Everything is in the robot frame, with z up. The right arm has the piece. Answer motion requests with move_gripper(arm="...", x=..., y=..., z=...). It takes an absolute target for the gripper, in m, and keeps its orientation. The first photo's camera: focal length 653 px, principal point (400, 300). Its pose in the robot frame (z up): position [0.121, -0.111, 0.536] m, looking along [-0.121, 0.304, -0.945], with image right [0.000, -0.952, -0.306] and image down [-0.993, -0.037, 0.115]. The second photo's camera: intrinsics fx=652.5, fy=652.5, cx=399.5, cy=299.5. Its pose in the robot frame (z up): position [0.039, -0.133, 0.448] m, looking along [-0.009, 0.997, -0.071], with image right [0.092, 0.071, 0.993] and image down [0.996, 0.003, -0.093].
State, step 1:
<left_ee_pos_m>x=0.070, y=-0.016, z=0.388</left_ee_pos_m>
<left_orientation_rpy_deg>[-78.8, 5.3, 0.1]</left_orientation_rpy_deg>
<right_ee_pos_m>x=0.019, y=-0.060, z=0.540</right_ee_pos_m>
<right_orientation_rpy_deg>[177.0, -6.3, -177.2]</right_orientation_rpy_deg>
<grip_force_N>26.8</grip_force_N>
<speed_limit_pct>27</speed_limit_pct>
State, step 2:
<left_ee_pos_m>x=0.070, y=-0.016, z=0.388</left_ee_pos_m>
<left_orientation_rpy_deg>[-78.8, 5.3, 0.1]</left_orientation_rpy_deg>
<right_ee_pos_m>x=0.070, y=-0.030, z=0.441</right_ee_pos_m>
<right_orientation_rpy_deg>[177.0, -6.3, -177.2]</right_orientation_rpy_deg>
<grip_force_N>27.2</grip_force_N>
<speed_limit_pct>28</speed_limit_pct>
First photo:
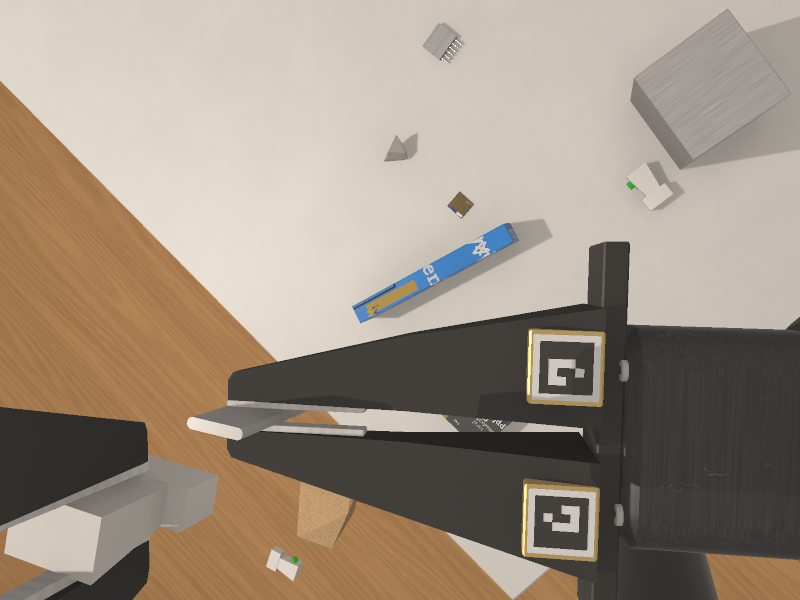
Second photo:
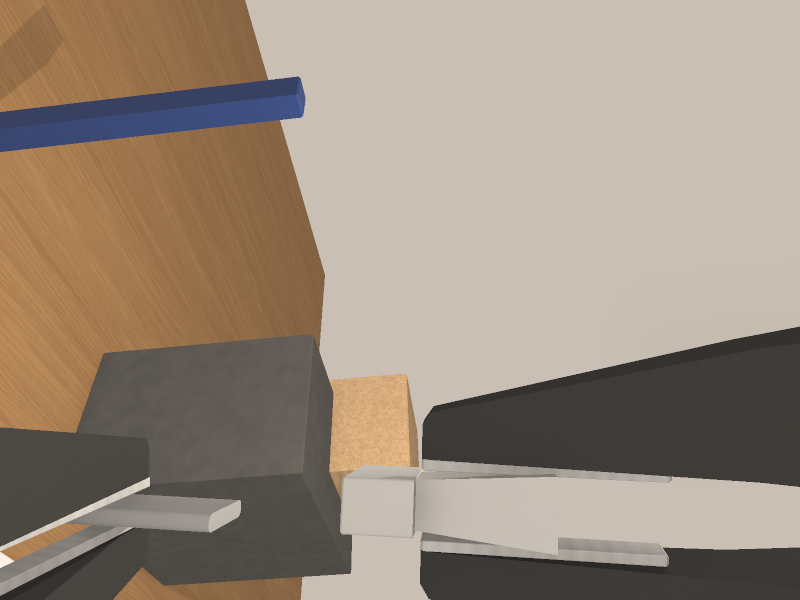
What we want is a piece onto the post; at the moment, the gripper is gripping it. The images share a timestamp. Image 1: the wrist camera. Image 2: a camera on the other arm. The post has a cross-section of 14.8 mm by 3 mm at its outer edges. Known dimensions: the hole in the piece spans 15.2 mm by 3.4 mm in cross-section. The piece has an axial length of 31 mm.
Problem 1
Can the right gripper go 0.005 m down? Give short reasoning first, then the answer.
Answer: Now at x=0.070, y=-0.030, z=0.441
Move by x=0.000, y=0.000, z=-0.005
x: 0.070 + 0.000 = 0.070
y: -0.030 + 0.000 = -0.030
z: 0.441 - 0.005 = 0.436
=> move_gripper(arm="right", x=0.070, y=-0.030, z=0.436)
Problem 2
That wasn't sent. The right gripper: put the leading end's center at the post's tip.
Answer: move_gripper(arm="right", x=0.073, y=-0.024, z=0.418)
